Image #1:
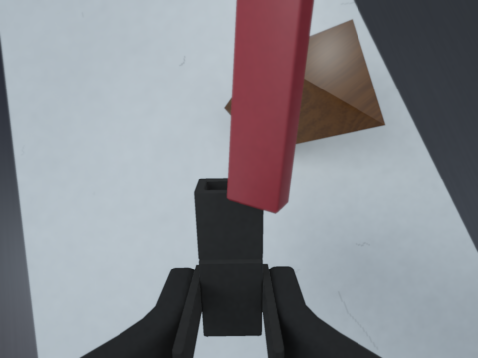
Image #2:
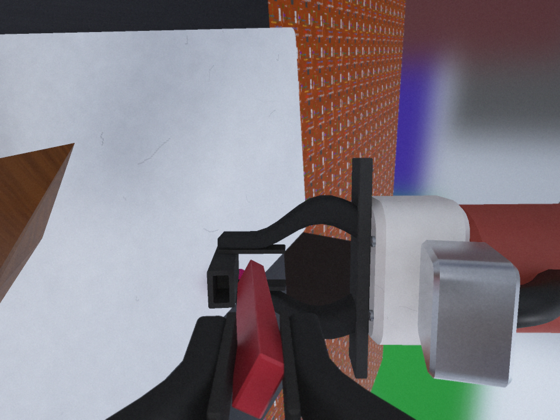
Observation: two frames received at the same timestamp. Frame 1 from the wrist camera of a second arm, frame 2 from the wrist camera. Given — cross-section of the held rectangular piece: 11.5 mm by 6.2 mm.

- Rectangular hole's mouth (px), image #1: [229, 184]
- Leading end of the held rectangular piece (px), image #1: [257, 202]
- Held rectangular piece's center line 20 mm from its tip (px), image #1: [265, 104]
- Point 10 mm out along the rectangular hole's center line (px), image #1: [228, 145]
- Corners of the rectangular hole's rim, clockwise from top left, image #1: [206, 180], [252, 180], [254, 189], [204, 190]
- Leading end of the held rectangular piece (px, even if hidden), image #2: [250, 274]
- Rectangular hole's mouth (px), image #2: [220, 289]
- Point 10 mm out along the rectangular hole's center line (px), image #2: [218, 299]
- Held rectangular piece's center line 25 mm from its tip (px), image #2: [252, 293]
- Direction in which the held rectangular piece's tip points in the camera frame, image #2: [-0.10, -0.08, 0.99]
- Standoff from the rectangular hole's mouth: 0.6 mm
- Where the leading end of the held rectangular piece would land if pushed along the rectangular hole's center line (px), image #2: [250, 274]
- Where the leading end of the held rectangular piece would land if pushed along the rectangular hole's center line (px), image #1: [257, 204]
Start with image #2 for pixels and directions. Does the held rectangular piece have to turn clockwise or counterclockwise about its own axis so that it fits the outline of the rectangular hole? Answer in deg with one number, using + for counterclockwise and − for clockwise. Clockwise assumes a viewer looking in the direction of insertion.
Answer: 30
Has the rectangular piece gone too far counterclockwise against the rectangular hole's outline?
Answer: No
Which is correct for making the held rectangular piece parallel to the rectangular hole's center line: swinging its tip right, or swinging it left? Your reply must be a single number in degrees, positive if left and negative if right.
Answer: -1
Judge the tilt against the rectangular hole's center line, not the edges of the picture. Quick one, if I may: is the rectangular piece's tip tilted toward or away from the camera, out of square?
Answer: Away
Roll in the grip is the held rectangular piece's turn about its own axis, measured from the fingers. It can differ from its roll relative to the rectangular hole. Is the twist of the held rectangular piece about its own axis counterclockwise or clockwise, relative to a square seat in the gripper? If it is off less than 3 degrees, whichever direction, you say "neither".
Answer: Clockwise
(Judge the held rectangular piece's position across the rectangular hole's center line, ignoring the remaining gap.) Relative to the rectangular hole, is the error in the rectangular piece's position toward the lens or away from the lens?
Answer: Toward the lens
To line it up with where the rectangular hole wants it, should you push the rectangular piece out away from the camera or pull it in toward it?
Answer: Push out
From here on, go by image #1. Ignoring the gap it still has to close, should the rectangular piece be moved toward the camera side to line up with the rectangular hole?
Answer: No
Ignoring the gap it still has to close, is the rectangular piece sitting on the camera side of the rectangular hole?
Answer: Yes
